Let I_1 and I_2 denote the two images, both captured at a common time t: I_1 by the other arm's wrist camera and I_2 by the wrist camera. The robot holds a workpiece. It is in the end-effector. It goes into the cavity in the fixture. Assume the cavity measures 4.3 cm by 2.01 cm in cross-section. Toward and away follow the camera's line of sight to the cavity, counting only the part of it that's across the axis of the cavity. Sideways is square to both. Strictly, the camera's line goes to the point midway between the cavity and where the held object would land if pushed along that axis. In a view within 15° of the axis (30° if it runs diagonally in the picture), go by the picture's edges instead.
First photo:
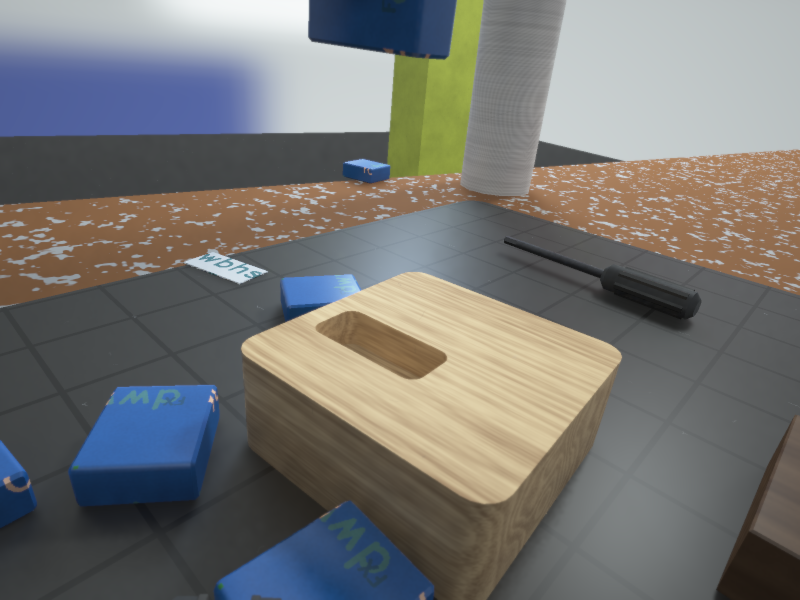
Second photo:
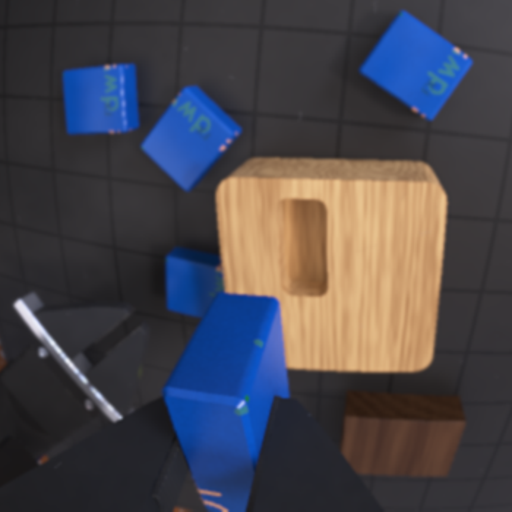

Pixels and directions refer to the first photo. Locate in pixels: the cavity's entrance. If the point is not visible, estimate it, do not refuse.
(379, 341)
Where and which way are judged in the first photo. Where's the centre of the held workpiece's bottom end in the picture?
(375, 50)
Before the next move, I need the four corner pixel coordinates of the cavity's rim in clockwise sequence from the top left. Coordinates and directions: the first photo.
(309, 327), (352, 308), (453, 356), (413, 383)
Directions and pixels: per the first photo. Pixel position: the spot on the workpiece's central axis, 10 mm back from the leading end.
(379, 5)
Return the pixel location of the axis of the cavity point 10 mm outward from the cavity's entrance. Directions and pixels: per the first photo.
(381, 313)
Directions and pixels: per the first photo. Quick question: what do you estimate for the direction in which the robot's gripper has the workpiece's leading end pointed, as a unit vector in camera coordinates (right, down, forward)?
[-0.11, 0.88, 0.47]
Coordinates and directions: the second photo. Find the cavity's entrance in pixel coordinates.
(302, 249)
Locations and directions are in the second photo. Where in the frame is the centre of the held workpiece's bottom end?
(255, 359)
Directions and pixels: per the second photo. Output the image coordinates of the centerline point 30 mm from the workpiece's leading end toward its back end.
(222, 461)
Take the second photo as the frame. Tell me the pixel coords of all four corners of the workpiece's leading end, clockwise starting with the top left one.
(219, 293), (276, 297), (288, 413), (240, 409)
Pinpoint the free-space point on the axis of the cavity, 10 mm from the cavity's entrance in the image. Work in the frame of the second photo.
(299, 260)
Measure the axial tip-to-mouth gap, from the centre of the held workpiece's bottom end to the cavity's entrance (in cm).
8.23 cm
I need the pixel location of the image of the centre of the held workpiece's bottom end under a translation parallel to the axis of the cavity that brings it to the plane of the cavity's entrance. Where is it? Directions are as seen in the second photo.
(303, 230)
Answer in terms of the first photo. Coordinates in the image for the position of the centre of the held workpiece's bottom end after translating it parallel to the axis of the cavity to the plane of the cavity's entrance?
(360, 331)
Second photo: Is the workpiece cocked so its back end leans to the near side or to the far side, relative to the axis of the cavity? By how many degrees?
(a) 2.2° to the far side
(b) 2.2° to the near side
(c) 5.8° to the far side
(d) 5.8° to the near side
a
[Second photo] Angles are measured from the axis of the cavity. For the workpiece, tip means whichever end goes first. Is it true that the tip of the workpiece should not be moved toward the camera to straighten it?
Yes
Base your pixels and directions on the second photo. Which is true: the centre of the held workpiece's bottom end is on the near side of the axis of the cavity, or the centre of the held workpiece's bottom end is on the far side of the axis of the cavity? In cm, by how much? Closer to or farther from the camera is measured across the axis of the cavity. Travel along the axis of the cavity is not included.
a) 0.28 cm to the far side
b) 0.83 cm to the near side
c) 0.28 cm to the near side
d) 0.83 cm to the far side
b
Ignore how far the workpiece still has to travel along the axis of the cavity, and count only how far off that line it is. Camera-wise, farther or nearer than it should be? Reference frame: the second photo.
Nearer
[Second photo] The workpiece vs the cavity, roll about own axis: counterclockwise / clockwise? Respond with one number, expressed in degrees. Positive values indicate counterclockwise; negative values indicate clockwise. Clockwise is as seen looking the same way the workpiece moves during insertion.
0.0
